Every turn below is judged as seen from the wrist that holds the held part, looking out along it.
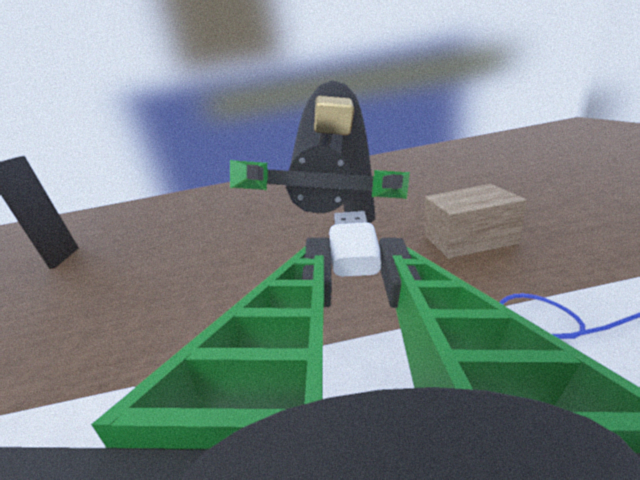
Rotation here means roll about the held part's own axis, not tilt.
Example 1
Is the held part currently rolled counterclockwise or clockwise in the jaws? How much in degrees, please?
Counterclockwise, 4.1°
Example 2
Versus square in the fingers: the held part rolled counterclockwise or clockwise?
Counterclockwise
